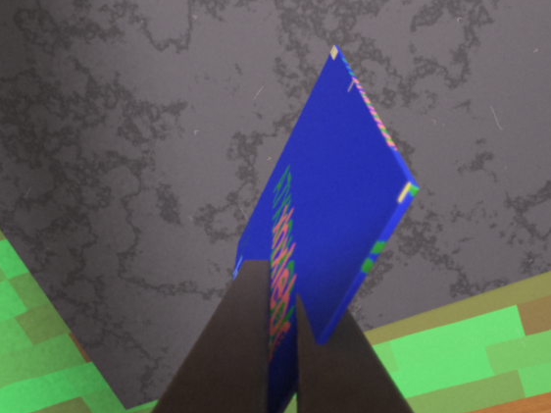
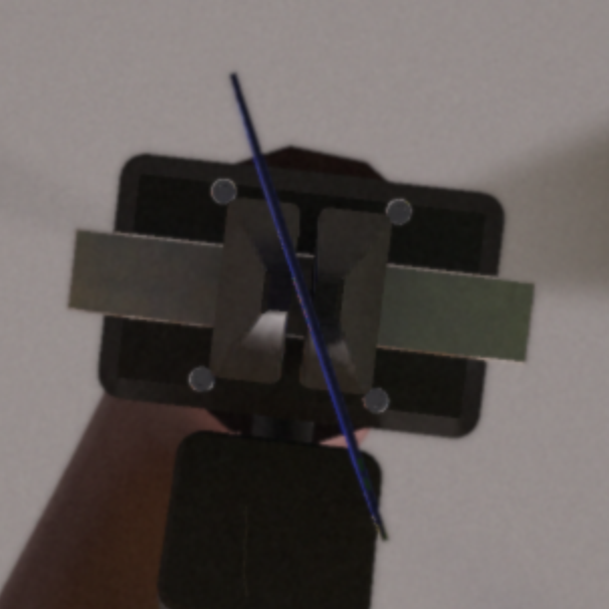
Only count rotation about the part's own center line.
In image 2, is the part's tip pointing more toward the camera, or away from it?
toward
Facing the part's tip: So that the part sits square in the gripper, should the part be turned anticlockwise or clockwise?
clockwise
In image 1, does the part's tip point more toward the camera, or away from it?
away
